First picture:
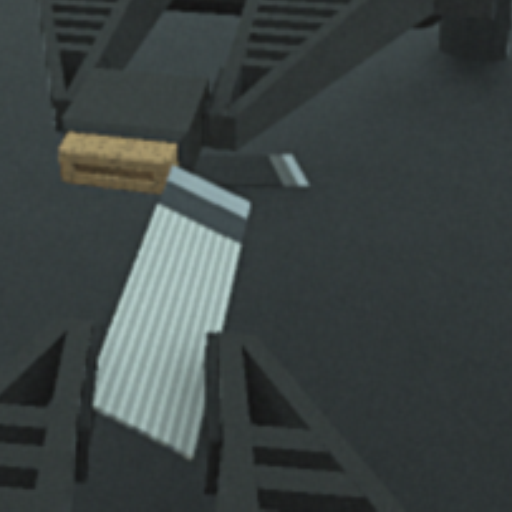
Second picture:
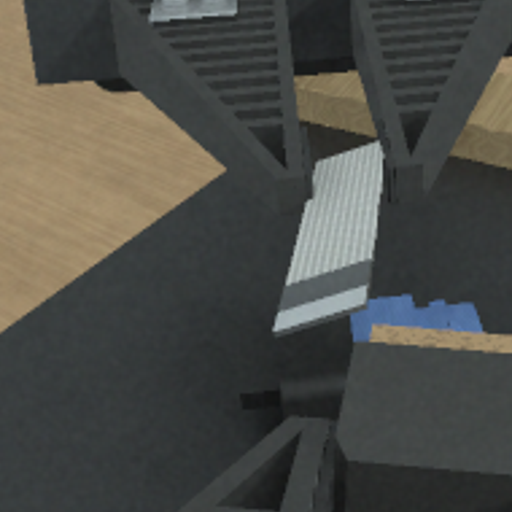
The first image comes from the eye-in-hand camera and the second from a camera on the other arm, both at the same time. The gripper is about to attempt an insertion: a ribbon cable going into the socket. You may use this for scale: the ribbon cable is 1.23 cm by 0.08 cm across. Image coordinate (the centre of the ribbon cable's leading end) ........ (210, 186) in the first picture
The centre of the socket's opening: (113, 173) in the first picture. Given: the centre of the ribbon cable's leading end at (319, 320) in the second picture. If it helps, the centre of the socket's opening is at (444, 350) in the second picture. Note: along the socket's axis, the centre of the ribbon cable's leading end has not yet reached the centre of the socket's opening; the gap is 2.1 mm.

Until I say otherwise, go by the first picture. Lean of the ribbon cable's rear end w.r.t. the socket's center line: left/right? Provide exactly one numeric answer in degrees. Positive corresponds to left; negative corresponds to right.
-1
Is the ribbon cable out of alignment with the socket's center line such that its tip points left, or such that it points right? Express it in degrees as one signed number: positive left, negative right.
1
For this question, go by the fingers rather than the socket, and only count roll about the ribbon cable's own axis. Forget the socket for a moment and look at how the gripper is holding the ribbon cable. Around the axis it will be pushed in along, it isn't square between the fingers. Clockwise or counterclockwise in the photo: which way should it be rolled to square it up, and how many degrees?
counterclockwise, 19 degrees
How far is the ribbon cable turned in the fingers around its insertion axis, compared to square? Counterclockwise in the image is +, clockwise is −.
-19°
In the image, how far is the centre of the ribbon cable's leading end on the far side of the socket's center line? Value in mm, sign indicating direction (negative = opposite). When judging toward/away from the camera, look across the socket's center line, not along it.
-6.9
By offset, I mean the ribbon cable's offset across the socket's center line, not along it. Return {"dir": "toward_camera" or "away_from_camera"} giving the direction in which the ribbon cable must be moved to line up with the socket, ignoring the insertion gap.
{"dir": "away_from_camera"}
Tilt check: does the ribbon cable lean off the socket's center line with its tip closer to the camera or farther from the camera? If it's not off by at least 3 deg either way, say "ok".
farther
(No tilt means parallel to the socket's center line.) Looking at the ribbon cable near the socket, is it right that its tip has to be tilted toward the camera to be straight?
Yes
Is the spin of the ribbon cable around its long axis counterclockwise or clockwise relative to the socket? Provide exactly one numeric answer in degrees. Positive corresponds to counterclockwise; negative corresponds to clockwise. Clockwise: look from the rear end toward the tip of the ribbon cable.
-24
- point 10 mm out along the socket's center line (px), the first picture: (93, 214)
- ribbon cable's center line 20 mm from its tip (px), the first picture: (184, 271)
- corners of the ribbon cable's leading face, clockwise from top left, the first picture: (173, 165), (250, 202), (248, 207), (171, 169)
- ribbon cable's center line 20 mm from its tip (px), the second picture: (336, 234)
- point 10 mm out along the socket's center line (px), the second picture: (446, 306)
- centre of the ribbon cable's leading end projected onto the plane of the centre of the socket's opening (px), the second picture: (317, 330)
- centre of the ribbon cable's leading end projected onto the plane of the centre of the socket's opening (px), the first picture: (213, 177)
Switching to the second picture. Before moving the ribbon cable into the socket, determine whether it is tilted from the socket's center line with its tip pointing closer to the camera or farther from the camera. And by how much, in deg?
4 deg farther
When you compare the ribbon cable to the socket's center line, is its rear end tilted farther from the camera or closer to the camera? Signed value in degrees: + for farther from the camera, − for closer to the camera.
-4
